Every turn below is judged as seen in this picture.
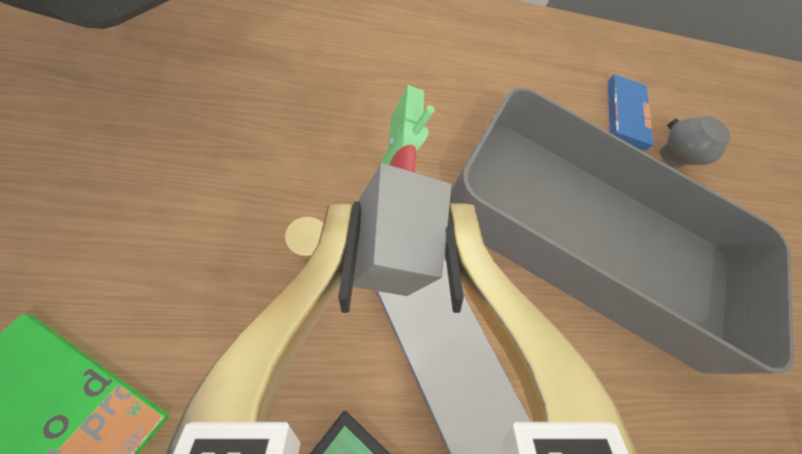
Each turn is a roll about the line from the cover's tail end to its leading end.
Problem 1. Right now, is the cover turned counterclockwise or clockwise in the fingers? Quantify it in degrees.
clockwise, 22 deg
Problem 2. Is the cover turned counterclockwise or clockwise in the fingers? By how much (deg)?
clockwise, 22 deg
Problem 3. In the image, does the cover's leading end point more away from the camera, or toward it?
away
